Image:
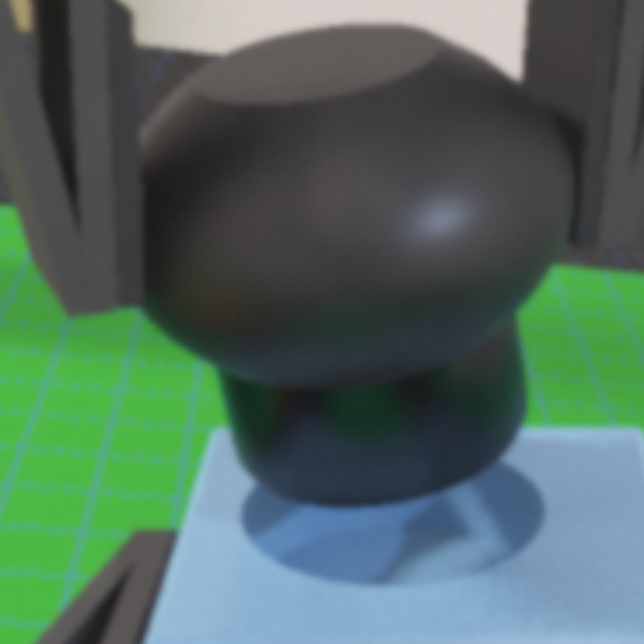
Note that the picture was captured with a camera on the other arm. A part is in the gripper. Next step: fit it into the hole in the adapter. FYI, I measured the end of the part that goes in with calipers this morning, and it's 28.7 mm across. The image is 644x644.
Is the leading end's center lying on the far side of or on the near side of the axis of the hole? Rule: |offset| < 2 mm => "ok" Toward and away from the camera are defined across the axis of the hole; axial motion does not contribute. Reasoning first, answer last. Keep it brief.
Leading end at [383, 431], hole at [393, 507]
Gap along the axis ≈ 6.9 mm
Pushed straight in, it lands at [384, 494]
Its miss has a component of 12.6 px to the far side
Scale that way ≈ 4.85 px/mm
Offset = 12.6 / 4.85 = 2.6 mm
Final answer: Far side
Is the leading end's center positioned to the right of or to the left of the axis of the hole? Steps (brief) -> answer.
Leading end at [383, 431], hole at [393, 507]
Gap along the axis ≈ 6.9 mm
Pushed straight in, it lands at [384, 494]
Its miss has a component of 8.7 px left
Scale that way ≈ 10.26 px/mm
Offset = 8.7 / 10.26 = 0.8 mm
Final answer: Left
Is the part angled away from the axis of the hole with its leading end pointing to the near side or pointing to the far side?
Far side
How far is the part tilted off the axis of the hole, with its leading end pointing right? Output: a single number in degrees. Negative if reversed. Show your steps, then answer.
Leading end at [383, 431]
30 mm back along its center line: [330, 136]
If it were straight, that would be at [376, 126]
The difference has a component of 46.2 px left
At about 11.37 px/mm, that's 46.2 / 11.37 = 4.1 mm
Its rear end leans asin(4.1 / 30) = 8° that way, so its leading end points right
Final answer: 8
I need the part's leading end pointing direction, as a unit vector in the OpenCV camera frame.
[0.14, 0.87, 0.48]
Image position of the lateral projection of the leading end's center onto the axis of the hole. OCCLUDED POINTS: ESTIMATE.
[392, 443]
